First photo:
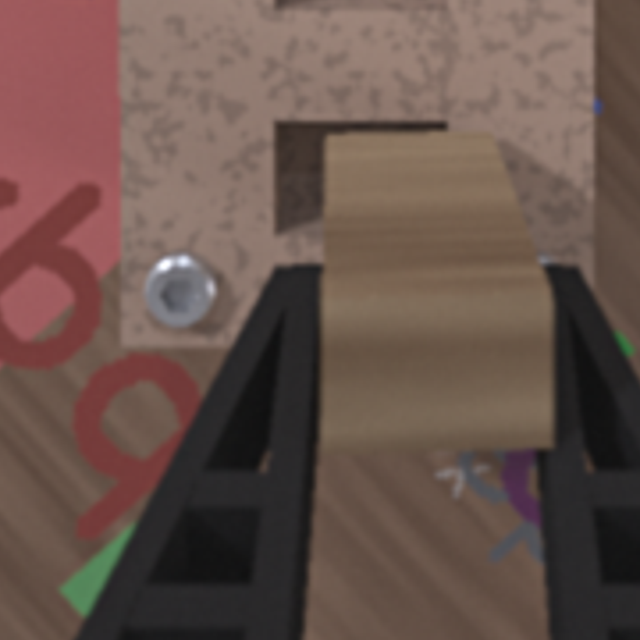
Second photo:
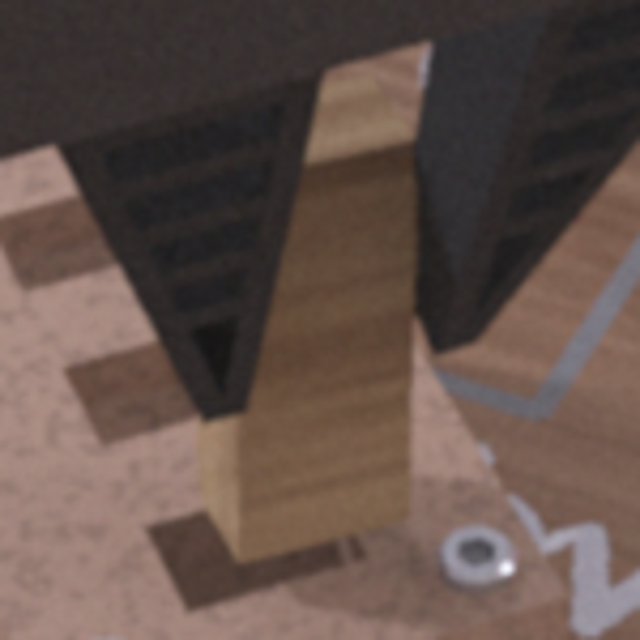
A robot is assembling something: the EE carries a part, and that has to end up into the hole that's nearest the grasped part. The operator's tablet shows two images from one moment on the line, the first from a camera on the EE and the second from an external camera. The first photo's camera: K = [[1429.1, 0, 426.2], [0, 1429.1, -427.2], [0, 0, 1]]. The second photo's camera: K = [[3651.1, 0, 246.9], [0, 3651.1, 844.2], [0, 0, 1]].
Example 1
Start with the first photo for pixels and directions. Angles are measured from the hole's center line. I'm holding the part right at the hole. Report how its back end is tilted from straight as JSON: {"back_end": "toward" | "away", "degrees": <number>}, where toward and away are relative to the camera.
{"back_end": "toward", "degrees": 6.4}
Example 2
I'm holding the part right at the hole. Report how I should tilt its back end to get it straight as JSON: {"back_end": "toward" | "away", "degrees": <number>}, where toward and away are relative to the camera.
{"back_end": "away", "degrees": 6.4}
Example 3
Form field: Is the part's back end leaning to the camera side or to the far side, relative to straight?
The back end leans 6.4° to the camera side.
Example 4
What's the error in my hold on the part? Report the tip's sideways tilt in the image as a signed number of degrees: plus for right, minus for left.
-3.1°
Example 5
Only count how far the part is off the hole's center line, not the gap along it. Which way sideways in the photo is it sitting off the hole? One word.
right
